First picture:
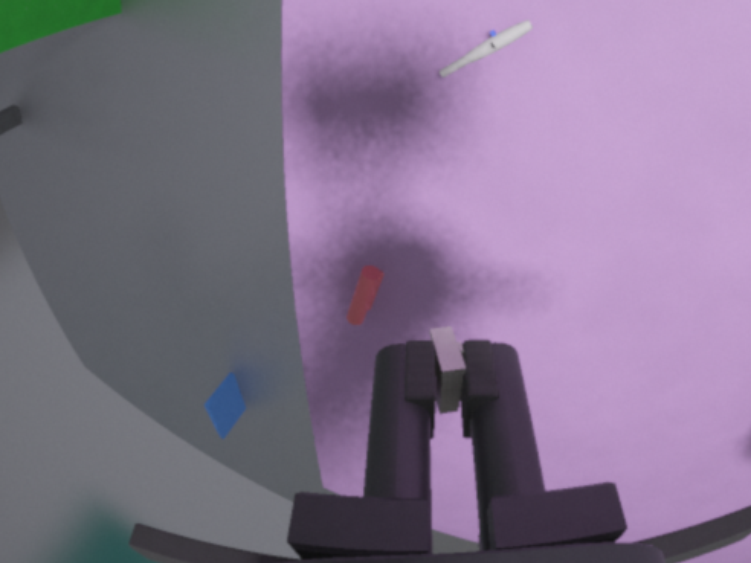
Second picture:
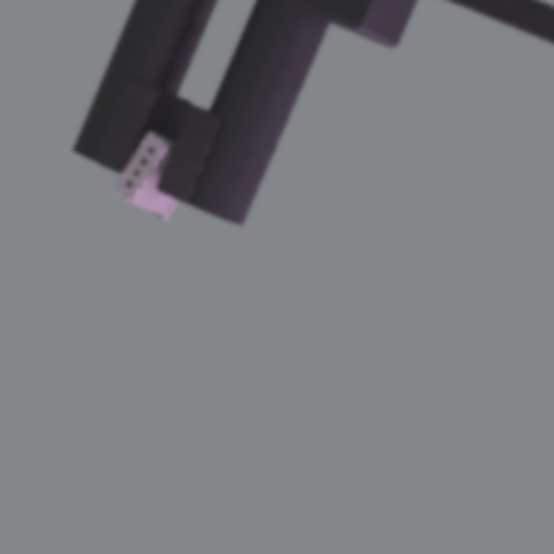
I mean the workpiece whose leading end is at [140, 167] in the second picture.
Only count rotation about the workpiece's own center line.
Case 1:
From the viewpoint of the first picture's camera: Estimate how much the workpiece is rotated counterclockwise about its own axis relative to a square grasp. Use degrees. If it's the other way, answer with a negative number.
10.1
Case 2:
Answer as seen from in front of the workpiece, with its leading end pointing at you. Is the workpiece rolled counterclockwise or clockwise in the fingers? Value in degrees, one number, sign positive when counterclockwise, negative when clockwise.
-10.1
